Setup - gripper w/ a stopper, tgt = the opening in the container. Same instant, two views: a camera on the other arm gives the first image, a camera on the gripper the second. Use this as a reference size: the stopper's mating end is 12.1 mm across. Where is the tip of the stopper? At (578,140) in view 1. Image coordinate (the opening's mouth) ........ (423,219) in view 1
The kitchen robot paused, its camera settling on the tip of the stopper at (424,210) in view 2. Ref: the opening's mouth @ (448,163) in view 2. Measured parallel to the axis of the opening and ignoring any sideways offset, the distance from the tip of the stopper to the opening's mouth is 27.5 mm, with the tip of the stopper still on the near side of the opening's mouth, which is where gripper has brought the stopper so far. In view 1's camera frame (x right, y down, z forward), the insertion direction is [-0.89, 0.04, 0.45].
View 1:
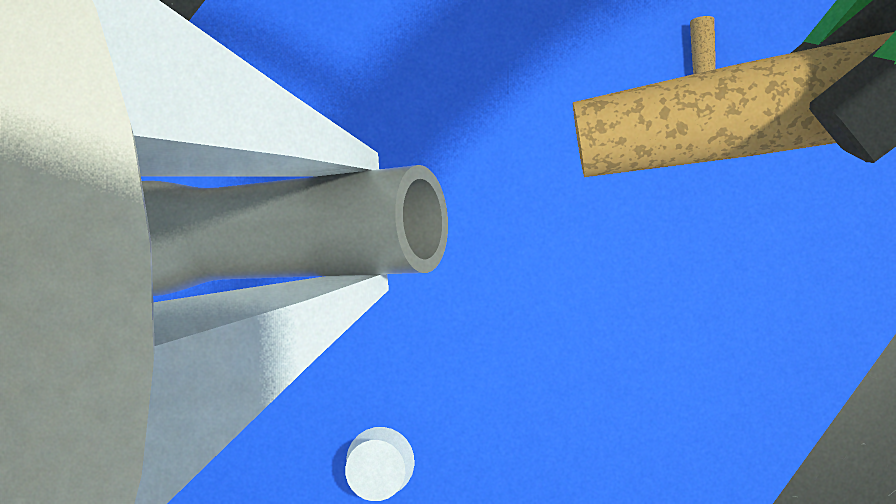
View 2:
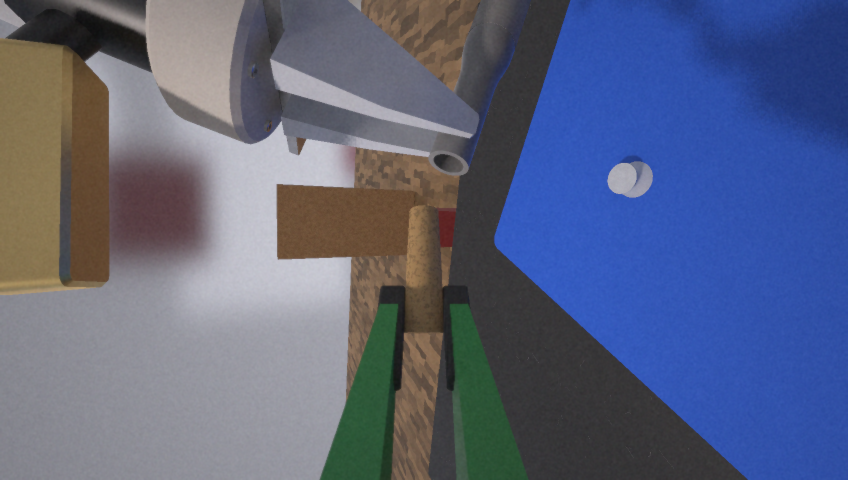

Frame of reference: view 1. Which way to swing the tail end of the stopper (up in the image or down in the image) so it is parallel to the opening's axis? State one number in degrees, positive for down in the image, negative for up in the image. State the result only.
4
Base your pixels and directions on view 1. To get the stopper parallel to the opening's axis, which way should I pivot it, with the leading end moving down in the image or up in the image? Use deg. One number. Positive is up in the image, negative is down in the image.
4
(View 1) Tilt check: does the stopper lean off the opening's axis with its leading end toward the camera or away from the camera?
toward
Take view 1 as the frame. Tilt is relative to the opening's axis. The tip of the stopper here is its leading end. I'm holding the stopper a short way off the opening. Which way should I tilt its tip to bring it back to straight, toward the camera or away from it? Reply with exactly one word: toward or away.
away
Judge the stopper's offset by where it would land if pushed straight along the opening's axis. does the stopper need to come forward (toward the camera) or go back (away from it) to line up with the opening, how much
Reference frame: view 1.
back, 4 mm
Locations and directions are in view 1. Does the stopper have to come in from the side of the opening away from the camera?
No
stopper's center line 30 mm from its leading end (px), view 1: (810,98)
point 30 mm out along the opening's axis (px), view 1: (608,205)
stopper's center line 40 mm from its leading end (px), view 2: (424,324)
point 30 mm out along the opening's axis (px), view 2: (425,228)
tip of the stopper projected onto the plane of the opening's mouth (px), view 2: (446,148)
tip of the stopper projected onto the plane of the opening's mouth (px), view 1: (404,160)
